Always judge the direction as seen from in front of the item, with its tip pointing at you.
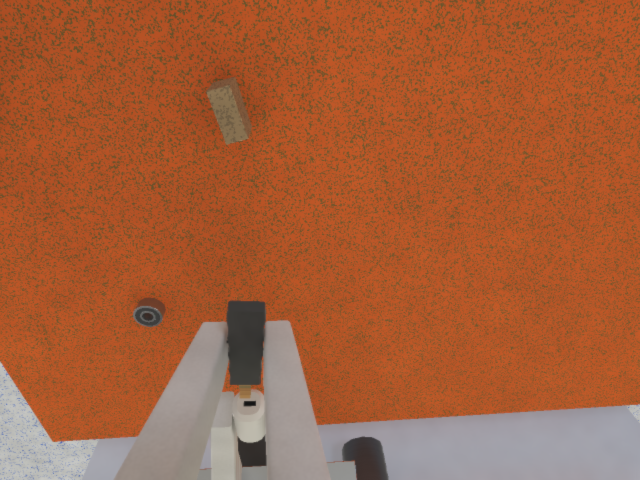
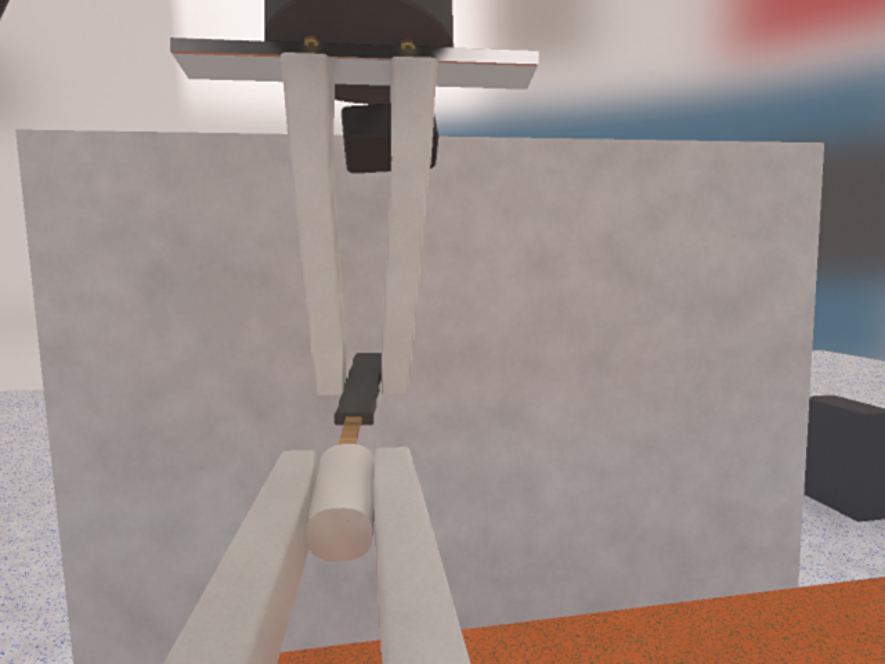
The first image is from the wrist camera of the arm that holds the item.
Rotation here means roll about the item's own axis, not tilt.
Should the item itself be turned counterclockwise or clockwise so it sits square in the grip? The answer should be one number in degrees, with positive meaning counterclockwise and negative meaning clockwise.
0.0
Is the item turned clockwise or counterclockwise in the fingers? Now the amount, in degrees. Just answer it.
0.0 deg
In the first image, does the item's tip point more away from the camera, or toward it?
away
